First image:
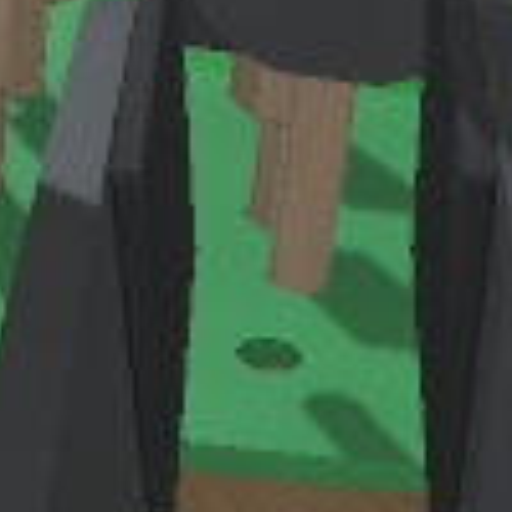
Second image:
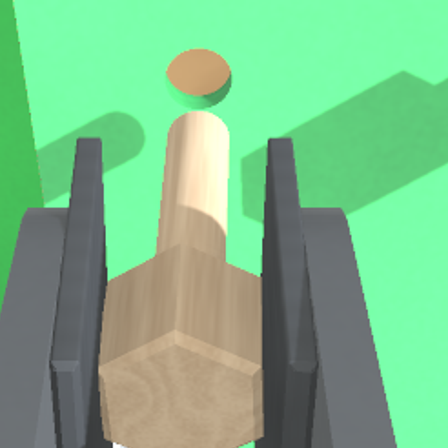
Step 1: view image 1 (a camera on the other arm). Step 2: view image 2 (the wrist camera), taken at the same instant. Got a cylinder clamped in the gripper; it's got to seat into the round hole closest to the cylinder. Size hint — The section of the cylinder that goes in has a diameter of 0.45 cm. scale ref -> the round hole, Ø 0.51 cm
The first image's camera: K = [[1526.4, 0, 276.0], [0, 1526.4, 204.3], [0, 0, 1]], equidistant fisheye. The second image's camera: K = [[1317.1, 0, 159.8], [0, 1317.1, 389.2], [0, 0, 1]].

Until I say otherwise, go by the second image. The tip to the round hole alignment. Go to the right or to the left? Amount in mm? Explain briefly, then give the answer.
Tip at [198, 138], round hole at [198, 79]
Gap along the axis ≈ 6.7 mm
Pushed straight in, it lands at [197, 93]
Its miss has a component of 1.0 px to the left
Scale that way ≈ 13.18 px/mm
Offset = 1.0 / 13.18 = 0.1 mm
Answer: right, 0.1 mm
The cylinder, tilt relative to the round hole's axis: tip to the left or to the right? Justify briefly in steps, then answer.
Tip at [198, 138]
20 mm back along its center line: [187, 306]
If it were straight, that would be at [200, 307]
The difference has a component of 13.1 px to the left
At about 16.41 px/mm, that's 13.1 / 16.41 = 0.8 mm
Its back end leans asin(0.8 / 20) = 2° that way, so its tip points to the right
Answer: right
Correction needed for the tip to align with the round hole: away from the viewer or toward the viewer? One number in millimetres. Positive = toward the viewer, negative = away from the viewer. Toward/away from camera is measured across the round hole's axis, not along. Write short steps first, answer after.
The second image: tip at [198, 138], round hole at [198, 79]
The first image: tip at [296, 277], round hole at [269, 354]
Let g be the gap along the axis, d the offset away from the second image's camera, and s the offset to the right in the second image
s ≈ -0.1 mm
In the second image it looks 4.2 mm out along the axis: 0.47 g + 0.88 d = 4.2
In the first image it looks 5.8 mm out along the axis: 0.87 g + 0.01 d + 0.49 s = 5.8
Solving: g = 6.7 mm, d = 1.2 mm
Answer: 1.2
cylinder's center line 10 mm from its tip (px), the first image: [315, 153]
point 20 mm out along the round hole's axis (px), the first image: [305, 105]
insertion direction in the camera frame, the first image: [-0.13, 0.91, 0.40]
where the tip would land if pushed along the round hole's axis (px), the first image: [284, 357]
